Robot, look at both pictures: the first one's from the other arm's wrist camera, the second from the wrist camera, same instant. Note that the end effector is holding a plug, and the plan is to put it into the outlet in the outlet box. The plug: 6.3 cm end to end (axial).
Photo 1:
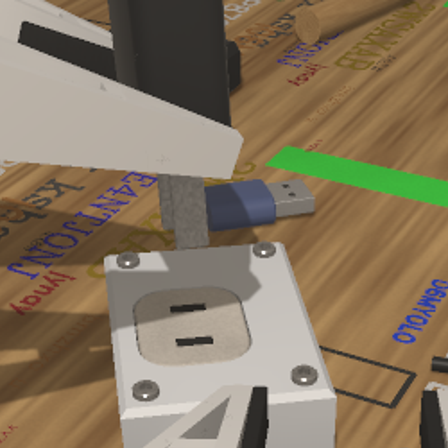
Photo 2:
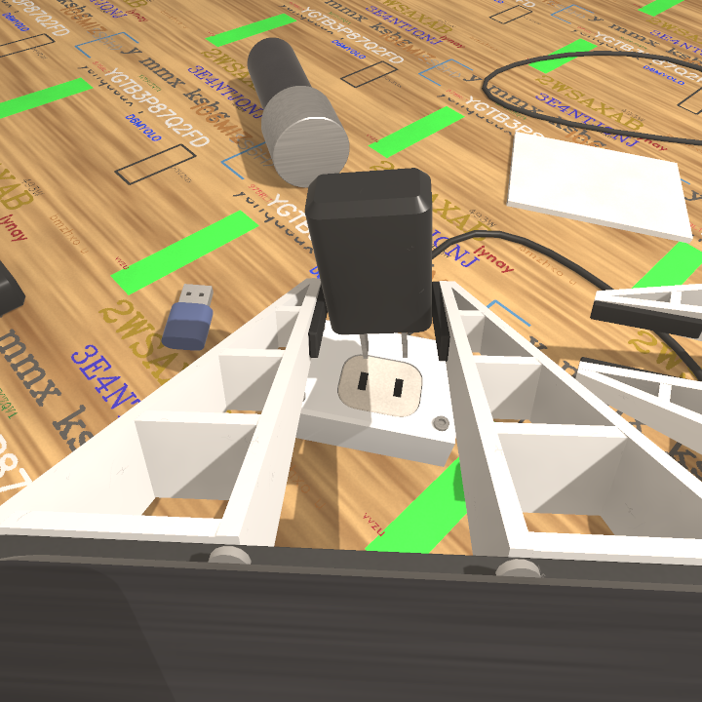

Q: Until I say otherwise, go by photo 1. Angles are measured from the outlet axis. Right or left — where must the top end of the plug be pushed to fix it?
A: It must be pushed to the right.
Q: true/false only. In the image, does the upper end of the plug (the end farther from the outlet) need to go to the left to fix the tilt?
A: false
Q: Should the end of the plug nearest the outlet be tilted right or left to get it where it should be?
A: left
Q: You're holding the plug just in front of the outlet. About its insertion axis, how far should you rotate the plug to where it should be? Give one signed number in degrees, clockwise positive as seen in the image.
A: +7°
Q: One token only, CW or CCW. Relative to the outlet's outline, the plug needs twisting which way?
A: CW
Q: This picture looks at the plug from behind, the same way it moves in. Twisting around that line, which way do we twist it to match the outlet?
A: Clockwise.
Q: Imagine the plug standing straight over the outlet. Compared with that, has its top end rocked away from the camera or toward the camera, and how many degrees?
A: Away from the camera, 10 degrees.
